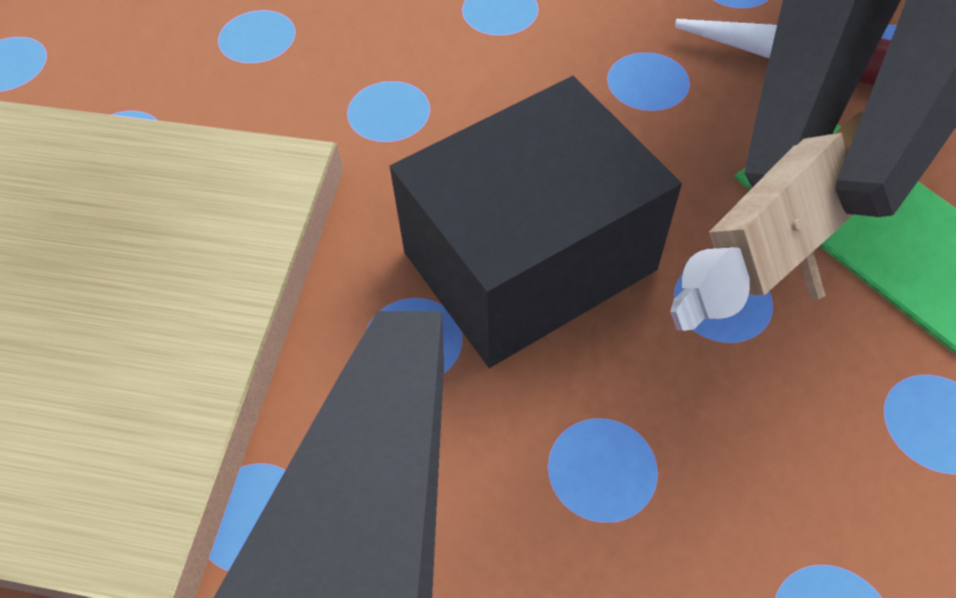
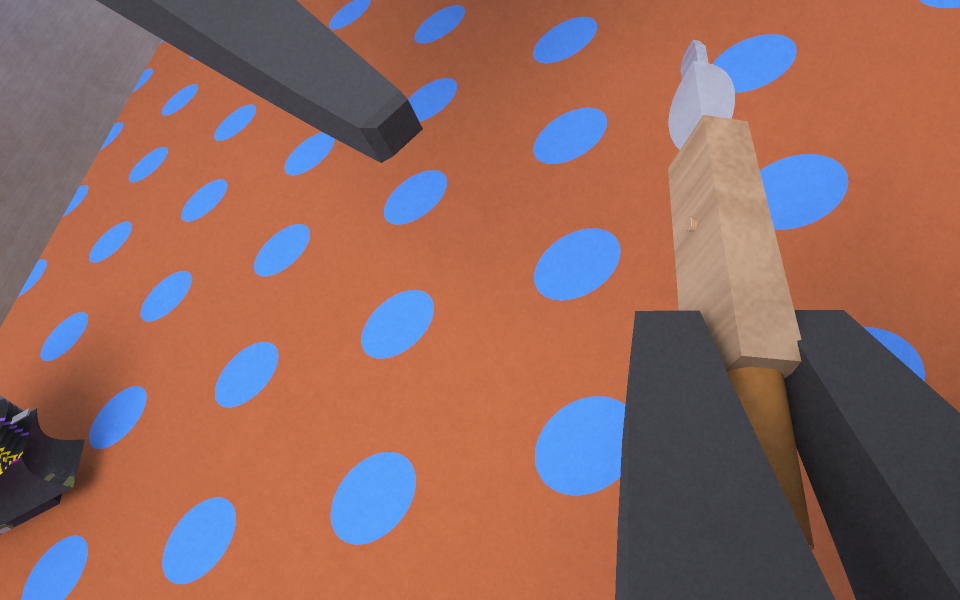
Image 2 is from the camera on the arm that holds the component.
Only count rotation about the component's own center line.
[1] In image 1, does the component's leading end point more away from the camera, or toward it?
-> toward
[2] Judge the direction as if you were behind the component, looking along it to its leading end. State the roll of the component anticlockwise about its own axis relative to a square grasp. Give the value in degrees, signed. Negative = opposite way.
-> -12.1
